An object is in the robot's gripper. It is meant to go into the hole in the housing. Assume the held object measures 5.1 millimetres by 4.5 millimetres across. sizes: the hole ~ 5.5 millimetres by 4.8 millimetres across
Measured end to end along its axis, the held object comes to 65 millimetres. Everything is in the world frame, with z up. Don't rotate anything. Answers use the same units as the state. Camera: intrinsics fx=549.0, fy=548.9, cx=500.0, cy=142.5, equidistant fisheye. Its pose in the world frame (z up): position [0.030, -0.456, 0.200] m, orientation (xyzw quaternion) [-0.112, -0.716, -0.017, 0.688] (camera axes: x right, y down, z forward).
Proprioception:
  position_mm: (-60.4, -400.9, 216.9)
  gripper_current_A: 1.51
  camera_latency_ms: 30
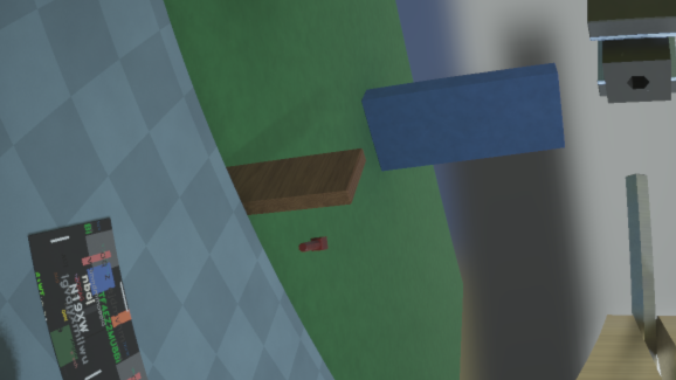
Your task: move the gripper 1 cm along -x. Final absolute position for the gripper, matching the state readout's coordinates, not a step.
(-70.4, -400.9, 216.9)
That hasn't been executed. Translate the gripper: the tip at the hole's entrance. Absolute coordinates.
(-80.8, -417.8, 223.5)
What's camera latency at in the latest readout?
30 ms
